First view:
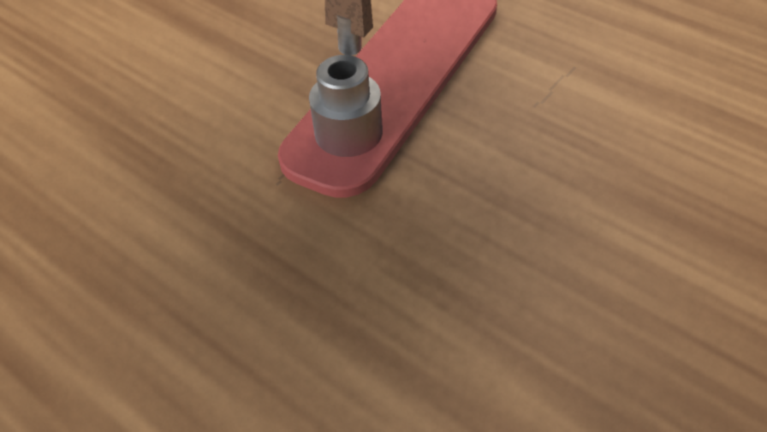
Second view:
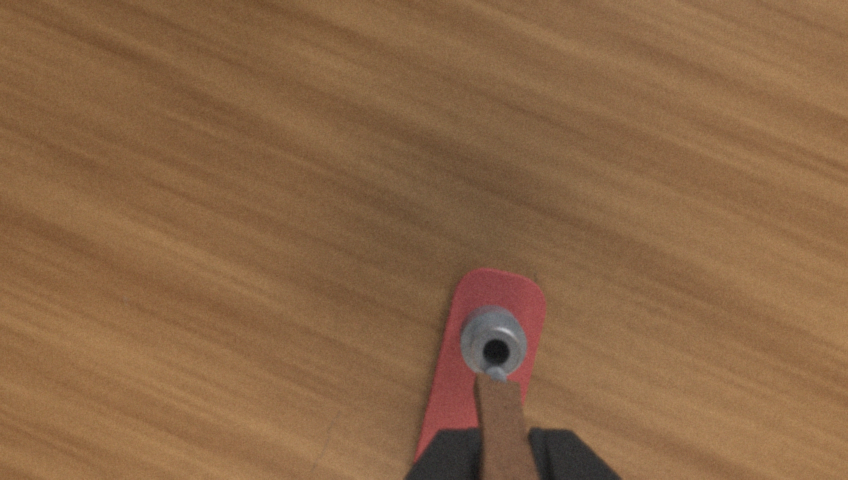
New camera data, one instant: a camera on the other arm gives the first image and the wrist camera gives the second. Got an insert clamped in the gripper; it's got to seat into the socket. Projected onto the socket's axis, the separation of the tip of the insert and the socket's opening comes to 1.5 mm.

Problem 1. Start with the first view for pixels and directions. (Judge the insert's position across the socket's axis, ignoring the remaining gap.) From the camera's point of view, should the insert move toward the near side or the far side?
Toward the near side.
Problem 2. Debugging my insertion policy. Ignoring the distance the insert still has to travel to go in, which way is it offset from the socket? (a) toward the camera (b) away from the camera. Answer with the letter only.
b
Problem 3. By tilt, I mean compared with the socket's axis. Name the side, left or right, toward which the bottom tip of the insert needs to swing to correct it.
right
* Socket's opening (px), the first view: (342, 70)
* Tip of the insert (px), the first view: (350, 48)
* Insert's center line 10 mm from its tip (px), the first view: (348, 3)
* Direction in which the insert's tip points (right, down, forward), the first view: [0.00, 0.62, 0.78]
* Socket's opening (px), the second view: (496, 352)
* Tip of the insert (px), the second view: (495, 377)
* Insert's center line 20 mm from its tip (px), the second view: (499, 414)
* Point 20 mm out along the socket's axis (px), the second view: (506, 382)
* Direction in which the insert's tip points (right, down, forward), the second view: [0.09, -0.04, 1.00]
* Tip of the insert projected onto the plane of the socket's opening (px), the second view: (494, 375)
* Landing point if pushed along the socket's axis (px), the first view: (350, 54)
